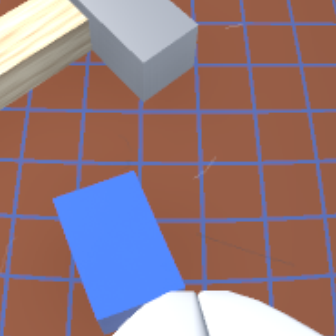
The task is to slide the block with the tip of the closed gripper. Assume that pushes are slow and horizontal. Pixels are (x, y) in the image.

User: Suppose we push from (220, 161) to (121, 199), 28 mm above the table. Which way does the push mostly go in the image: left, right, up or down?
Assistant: left

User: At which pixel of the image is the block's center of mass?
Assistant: (118, 256)

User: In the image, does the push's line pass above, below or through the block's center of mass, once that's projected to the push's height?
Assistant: Above it

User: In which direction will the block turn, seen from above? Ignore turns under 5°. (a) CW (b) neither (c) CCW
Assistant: c
